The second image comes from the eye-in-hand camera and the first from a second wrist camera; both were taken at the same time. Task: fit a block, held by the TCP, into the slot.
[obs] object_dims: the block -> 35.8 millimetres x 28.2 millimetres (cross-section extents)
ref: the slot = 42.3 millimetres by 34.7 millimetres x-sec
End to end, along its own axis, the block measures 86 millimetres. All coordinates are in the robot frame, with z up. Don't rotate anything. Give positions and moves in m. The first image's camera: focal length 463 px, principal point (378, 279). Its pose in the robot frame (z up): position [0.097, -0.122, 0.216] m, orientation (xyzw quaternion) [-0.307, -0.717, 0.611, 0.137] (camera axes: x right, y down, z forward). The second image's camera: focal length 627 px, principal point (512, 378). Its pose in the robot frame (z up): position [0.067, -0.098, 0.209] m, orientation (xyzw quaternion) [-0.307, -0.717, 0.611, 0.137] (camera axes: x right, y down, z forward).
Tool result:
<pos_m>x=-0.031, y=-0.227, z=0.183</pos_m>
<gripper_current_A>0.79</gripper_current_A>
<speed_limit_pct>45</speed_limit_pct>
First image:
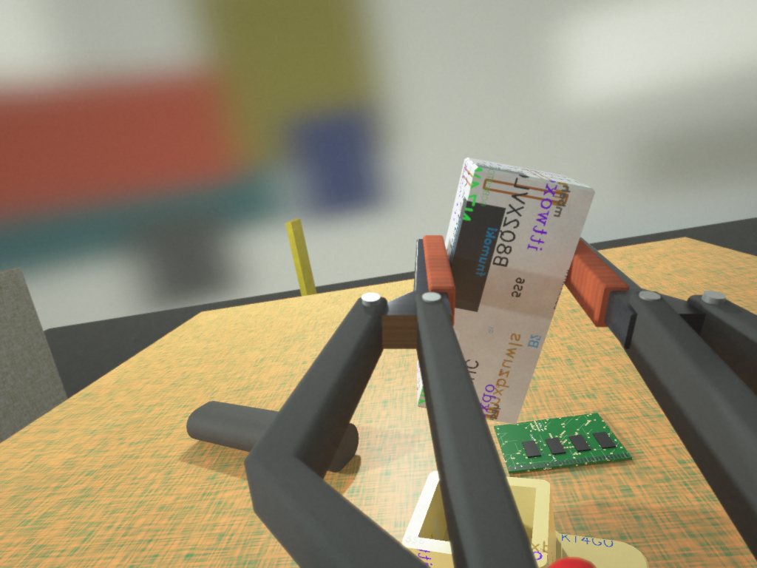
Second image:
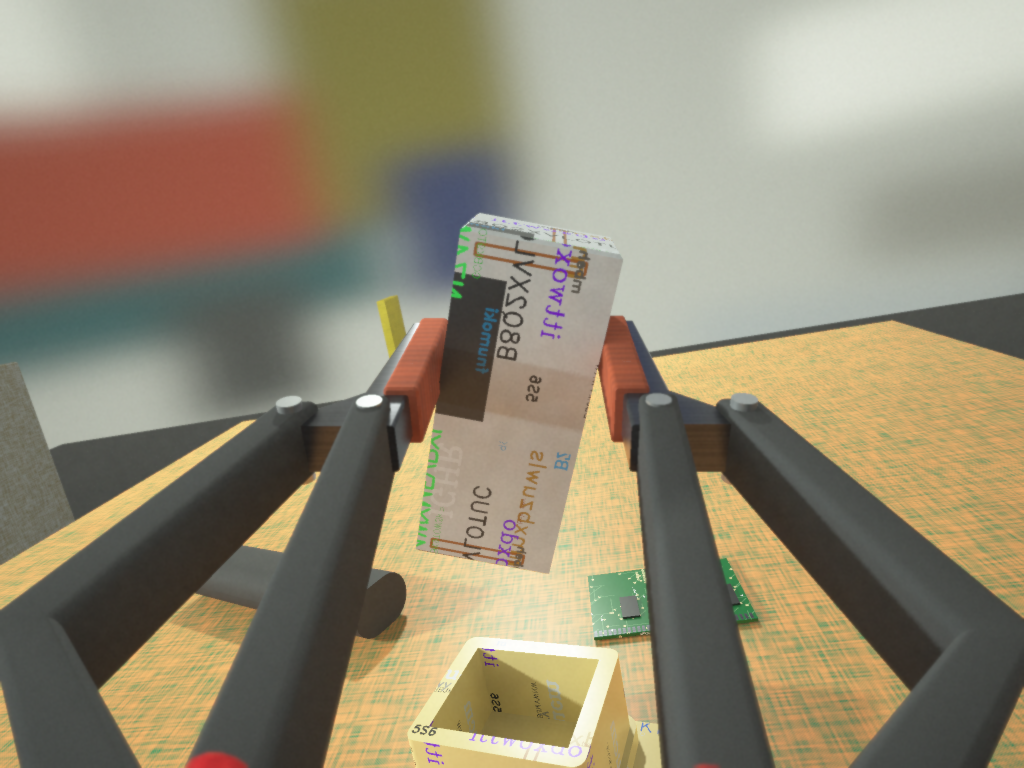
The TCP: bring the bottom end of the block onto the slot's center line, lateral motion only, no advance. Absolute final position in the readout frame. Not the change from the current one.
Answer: x=-0.029, y=-0.226, z=0.183
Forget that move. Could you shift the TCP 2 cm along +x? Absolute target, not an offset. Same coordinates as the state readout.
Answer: x=-0.011, y=-0.227, z=0.183
